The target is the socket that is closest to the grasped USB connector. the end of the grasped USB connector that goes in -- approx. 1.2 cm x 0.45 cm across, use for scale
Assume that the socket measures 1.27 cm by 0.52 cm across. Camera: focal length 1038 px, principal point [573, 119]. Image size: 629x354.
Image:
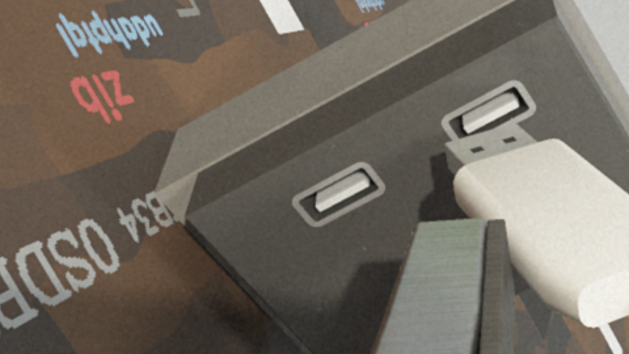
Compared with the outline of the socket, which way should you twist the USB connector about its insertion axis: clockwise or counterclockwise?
Twist it counterclockwise.

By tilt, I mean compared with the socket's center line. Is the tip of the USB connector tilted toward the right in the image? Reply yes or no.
no

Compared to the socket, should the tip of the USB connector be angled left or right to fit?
Right.

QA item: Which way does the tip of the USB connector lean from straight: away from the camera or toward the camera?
The tip leans 8° away from the camera.

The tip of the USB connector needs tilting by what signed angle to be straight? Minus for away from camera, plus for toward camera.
+8°

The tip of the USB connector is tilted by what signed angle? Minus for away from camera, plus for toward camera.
-8°

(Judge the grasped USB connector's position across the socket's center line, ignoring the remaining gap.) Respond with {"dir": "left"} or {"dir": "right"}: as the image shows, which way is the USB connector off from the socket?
{"dir": "left"}

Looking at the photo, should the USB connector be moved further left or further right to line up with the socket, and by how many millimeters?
Further right, 1.7 mm
